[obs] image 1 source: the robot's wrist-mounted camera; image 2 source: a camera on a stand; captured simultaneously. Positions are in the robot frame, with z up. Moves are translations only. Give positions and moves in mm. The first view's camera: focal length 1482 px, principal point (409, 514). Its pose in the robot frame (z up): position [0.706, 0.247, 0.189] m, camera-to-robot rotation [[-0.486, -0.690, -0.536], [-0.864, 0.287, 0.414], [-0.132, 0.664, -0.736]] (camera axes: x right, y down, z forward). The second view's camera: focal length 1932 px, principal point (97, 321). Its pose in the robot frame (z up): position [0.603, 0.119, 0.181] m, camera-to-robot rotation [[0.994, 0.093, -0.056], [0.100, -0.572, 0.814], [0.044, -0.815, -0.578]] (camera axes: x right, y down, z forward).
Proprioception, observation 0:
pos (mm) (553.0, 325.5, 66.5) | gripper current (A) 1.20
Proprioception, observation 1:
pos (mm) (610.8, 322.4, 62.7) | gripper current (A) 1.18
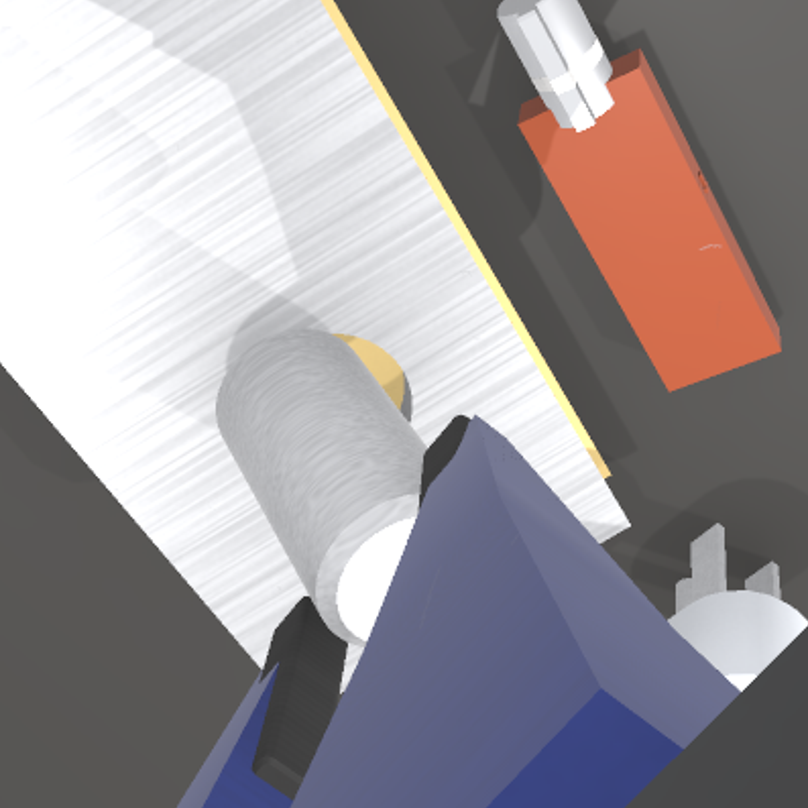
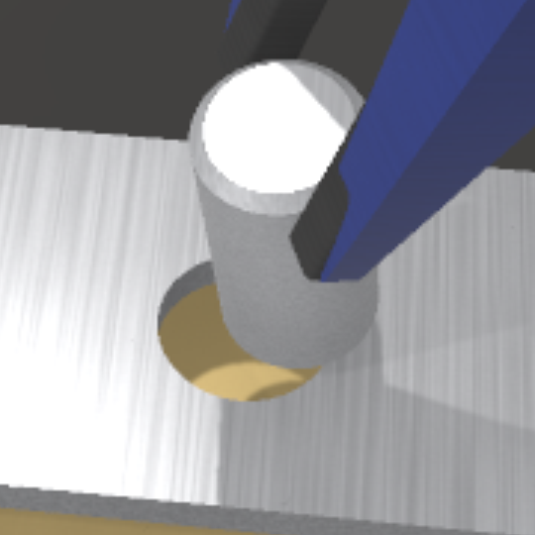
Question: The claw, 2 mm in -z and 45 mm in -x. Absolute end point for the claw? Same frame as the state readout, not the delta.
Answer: (565.8, 322.4, 60.7)
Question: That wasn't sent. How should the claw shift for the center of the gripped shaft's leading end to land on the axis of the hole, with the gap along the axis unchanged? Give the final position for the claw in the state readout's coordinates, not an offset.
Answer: (603.6, 320.1, 61.8)
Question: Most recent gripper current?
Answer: 1.18 A
